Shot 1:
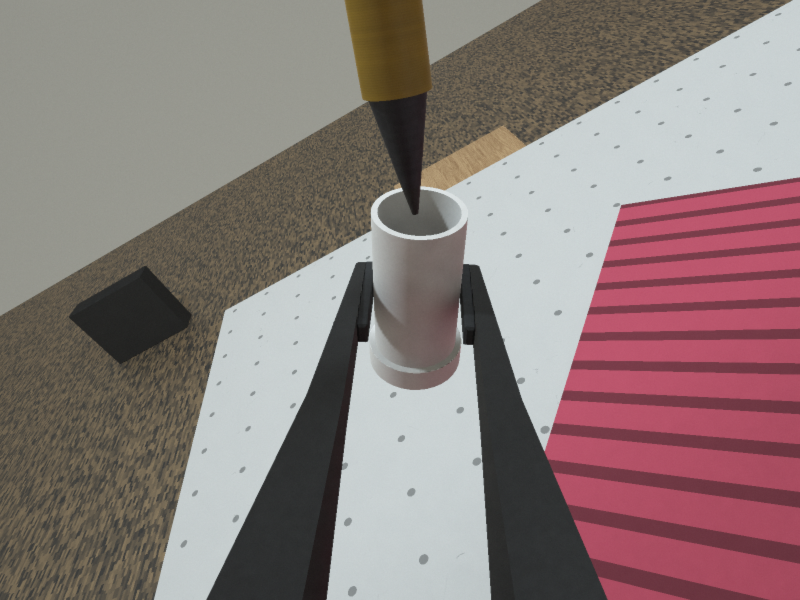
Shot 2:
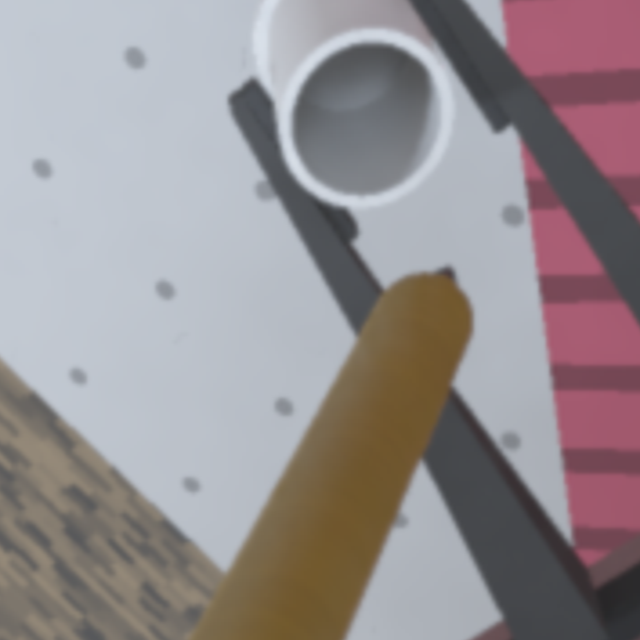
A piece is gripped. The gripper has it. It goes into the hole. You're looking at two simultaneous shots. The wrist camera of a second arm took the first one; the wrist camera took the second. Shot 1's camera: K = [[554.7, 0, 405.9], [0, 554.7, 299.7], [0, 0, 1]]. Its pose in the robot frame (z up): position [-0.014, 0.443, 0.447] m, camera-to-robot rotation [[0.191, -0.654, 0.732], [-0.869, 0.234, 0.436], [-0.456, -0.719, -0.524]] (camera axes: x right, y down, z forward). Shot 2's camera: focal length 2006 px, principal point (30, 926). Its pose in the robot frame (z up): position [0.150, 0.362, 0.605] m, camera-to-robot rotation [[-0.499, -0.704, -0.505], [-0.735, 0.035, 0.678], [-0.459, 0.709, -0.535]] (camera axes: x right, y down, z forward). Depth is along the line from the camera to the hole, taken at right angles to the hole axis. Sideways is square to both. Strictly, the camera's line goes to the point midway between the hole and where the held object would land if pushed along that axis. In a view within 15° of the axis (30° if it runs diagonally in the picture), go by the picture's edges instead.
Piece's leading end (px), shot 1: (415, 213)
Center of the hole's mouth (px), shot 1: (419, 211)
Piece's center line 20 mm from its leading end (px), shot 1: (396, 88)
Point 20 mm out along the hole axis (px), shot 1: (422, 115)
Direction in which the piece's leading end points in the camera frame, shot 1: [0.15, 0.85, 0.50]
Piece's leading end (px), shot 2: (448, 270)
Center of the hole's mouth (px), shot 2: (365, 120)
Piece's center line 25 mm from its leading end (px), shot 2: (415, 339)
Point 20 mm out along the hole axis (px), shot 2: (380, 174)
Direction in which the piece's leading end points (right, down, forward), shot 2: [0.30, -0.54, 0.78]
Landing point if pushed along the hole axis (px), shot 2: (439, 239)
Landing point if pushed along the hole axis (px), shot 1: (413, 262)

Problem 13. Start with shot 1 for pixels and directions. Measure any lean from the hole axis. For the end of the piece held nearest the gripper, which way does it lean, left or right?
left

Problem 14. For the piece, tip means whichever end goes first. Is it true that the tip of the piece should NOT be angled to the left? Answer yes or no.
no

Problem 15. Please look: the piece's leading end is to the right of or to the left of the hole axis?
Left

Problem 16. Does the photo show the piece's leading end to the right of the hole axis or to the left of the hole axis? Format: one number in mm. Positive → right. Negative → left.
-0.8

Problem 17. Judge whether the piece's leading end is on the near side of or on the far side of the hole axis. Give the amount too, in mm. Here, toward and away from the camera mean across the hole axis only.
Near side, 16.6 mm

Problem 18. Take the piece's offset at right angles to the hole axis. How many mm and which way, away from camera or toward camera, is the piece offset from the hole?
16.6 mm toward the camera.

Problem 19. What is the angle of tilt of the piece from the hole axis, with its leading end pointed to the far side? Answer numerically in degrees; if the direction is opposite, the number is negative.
-11

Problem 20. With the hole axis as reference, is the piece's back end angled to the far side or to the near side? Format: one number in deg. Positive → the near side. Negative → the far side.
-11

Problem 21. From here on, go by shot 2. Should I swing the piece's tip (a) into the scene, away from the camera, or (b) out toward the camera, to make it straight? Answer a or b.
b

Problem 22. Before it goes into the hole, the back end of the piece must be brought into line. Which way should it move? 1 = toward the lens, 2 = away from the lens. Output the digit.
2

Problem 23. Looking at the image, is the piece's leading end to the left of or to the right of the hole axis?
Right

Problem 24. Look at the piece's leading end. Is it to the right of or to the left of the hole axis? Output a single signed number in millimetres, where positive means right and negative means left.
4.0
